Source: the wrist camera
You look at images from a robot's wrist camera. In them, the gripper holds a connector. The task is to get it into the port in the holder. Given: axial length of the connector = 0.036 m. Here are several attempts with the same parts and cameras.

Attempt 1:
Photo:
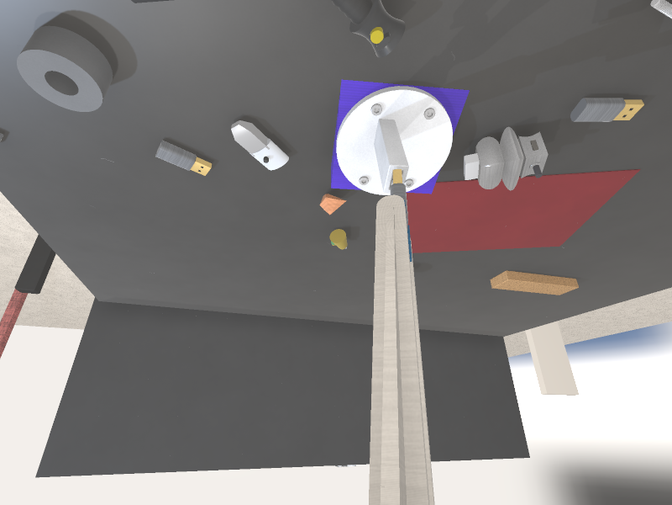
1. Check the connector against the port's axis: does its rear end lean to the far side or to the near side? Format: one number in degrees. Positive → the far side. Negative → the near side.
+2
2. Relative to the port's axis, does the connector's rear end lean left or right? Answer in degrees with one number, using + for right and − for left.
-7
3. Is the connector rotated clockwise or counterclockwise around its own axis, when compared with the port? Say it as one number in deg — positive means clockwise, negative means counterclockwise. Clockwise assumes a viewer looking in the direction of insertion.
-12
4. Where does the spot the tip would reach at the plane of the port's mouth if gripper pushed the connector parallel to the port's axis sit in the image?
(396,176)
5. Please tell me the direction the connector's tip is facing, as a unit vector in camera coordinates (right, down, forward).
[0.08, -0.78, 0.62]
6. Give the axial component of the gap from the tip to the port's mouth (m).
0.0012

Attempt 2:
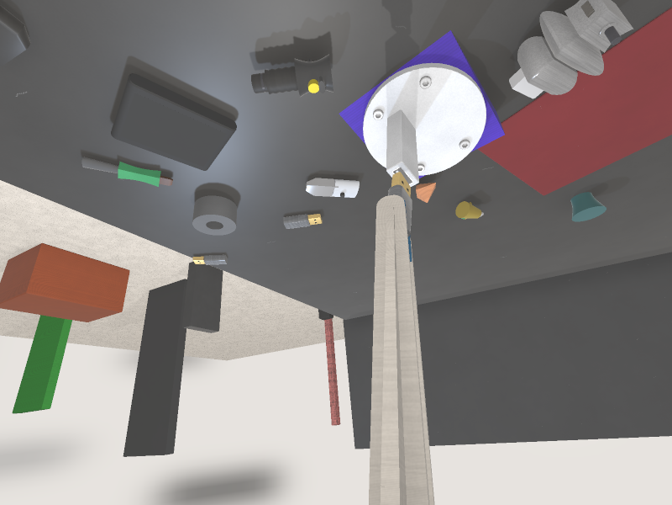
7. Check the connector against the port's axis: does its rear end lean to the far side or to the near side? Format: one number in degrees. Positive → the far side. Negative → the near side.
-5
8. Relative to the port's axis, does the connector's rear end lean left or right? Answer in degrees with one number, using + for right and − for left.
-4
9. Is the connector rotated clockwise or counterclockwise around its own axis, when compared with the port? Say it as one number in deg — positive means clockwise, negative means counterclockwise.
+3
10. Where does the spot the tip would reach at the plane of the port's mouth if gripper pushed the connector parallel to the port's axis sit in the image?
(401,172)
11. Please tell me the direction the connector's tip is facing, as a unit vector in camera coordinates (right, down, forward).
[0.18, -0.74, 0.65]
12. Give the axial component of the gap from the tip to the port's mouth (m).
0.0067

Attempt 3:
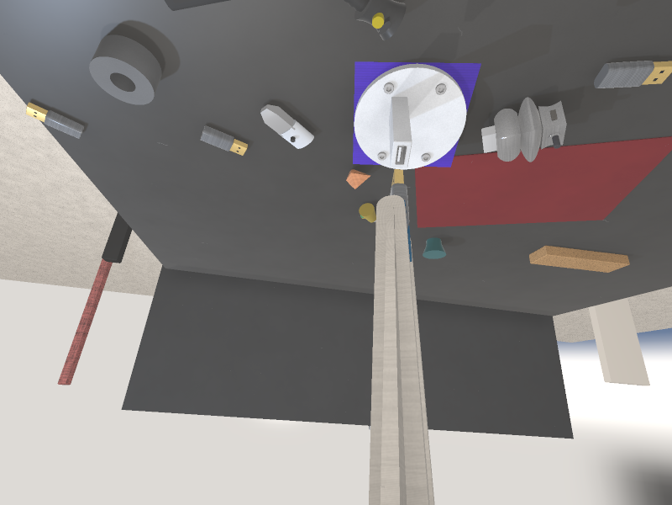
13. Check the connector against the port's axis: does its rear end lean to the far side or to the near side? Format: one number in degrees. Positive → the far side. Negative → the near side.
0
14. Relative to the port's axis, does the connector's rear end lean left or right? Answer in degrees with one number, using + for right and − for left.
0
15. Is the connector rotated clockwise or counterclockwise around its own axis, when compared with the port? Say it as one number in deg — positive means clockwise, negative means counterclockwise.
+2
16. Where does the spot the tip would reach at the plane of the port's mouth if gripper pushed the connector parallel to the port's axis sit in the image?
(395,150)
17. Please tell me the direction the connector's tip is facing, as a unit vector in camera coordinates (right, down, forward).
[0.08, -0.78, 0.62]
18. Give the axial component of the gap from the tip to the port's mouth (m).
0.0248

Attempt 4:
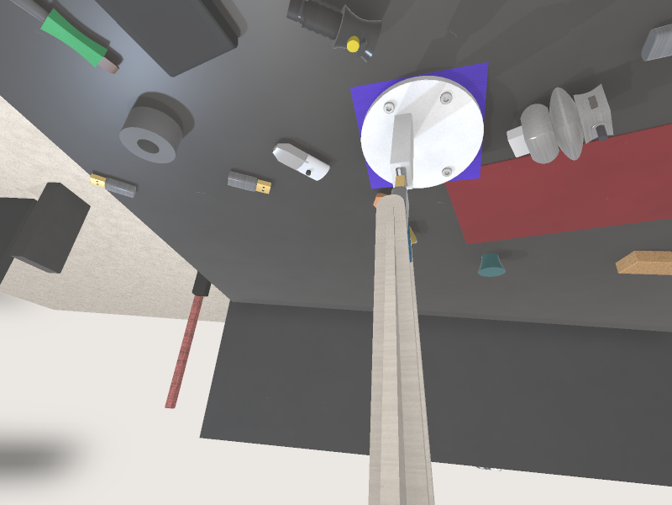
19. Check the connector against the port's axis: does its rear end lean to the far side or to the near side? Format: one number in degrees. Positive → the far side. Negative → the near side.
-6
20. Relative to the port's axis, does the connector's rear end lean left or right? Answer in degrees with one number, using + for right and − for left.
-1
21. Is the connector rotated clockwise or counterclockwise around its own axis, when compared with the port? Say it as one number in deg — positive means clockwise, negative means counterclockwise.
-2
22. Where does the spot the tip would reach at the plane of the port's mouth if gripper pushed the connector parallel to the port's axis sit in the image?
(401,182)
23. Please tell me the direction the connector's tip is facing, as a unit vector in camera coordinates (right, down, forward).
[0.19, -0.68, 0.71]
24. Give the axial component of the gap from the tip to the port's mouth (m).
0.0023

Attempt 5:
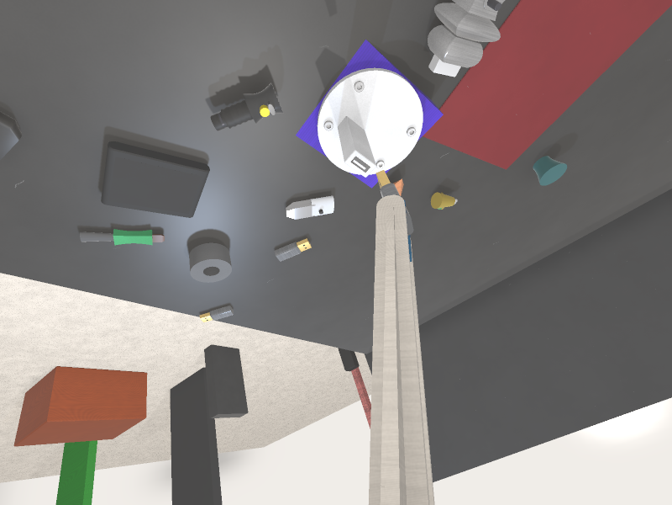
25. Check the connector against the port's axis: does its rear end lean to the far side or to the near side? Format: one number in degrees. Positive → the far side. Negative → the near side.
+7
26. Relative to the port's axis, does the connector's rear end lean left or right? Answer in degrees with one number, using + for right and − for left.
+5
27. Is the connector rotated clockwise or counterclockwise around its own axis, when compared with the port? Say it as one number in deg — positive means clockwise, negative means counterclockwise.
+32
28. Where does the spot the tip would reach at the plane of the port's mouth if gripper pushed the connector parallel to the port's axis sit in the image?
(372,152)
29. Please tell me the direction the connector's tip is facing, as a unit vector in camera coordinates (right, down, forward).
[-0.20, -0.74, 0.64]
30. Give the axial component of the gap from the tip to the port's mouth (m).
0.0304
